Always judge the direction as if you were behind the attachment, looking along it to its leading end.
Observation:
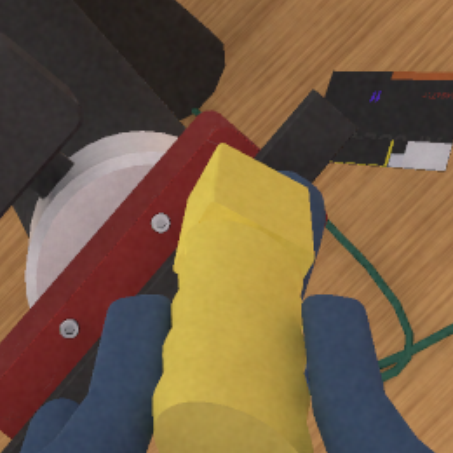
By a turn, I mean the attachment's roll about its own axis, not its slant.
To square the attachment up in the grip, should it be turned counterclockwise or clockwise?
counterclockwise
